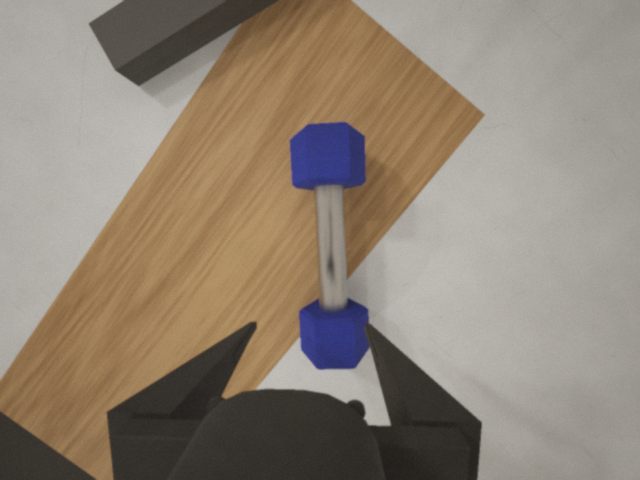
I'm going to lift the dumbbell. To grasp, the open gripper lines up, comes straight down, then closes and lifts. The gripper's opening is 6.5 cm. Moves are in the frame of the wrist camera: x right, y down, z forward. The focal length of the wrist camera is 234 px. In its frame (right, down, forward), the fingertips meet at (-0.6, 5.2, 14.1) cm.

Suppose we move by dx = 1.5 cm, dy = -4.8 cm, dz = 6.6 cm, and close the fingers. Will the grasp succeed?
Yes.

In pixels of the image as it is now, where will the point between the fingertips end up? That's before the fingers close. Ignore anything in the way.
(330, 244)

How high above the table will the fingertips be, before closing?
1.1 cm

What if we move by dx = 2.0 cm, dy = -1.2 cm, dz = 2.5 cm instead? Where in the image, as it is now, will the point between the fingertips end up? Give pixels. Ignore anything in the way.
(340, 296)

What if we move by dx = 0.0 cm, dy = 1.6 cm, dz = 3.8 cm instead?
(312, 328)
